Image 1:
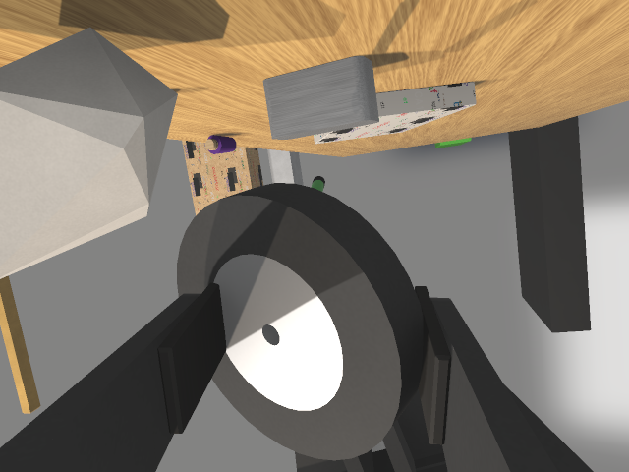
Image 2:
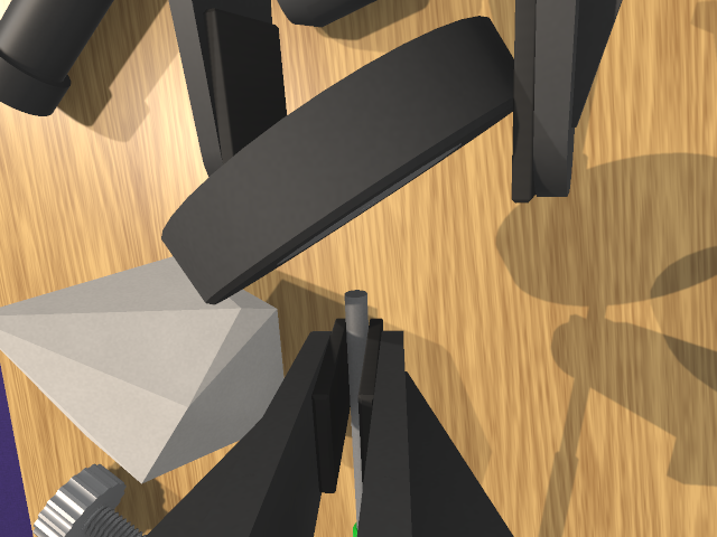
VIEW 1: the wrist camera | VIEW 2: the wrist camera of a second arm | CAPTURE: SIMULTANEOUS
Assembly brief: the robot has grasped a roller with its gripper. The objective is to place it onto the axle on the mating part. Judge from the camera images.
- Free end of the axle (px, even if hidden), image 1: (294, 273)
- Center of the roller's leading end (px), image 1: (304, 310)
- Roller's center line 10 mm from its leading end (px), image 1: (273, 333)
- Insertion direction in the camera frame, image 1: [0.05, -0.32, 0.95]
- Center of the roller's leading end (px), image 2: (368, 205)
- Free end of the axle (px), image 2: (355, 293)
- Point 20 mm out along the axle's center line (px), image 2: (350, 169)
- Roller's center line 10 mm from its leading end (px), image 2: (331, 147)
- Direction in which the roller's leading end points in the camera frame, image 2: [0.54, 0.83, 0.09]
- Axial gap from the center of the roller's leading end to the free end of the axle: 1.50 cm
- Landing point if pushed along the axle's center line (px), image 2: (371, 300)
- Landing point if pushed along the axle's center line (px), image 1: (310, 281)

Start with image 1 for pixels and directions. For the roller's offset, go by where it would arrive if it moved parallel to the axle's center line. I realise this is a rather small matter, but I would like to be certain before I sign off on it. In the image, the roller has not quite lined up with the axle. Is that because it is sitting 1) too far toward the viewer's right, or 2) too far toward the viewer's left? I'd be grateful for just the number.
1

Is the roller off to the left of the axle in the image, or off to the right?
It's off to the right.

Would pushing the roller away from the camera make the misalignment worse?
Yes

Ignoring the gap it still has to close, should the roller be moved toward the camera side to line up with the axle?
Yes

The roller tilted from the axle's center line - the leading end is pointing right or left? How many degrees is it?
30.9° right

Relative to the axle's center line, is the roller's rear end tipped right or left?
Left

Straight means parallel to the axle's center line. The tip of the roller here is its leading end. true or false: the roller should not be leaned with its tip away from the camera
false

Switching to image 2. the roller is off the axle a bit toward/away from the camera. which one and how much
toward, 3.3 mm

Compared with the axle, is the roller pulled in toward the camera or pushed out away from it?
Pulled in
